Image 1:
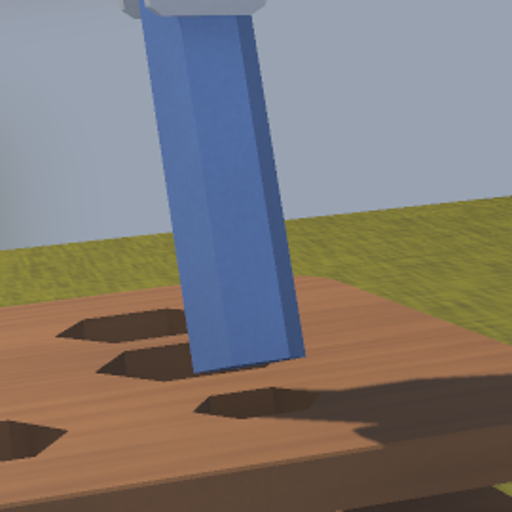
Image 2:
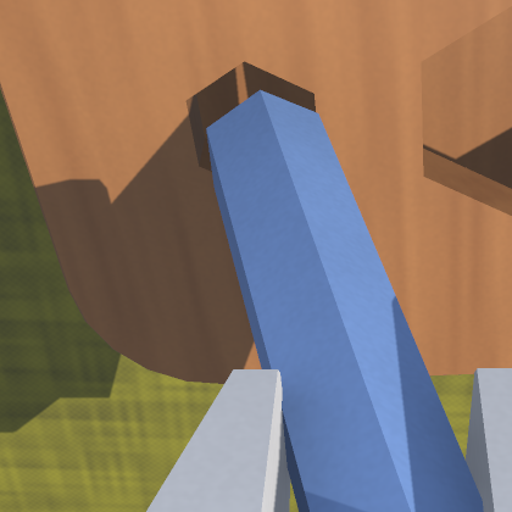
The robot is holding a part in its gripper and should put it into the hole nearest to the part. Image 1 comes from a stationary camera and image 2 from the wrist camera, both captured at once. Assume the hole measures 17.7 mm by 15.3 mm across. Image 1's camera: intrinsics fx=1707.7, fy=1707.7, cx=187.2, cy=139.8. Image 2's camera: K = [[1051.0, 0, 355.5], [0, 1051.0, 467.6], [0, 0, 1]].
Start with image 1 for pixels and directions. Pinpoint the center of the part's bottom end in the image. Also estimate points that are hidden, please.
(250, 365)
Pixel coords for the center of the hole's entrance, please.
(257, 402)
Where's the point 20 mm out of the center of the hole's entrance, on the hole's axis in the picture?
(244, 250)
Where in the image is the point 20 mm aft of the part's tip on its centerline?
(227, 215)
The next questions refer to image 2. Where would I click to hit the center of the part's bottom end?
(265, 150)
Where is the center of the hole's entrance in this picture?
(254, 130)
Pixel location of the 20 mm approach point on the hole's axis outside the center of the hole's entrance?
(240, 227)
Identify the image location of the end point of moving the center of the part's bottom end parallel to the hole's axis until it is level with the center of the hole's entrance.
(268, 129)
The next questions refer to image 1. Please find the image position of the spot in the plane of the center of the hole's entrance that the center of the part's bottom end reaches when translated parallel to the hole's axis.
(253, 400)
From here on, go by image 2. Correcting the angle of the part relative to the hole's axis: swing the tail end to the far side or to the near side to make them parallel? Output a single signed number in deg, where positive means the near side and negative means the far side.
-4
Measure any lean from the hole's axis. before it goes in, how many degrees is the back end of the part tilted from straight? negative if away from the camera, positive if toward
+4°
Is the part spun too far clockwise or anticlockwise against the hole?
clockwise
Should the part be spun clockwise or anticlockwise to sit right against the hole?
anticlockwise
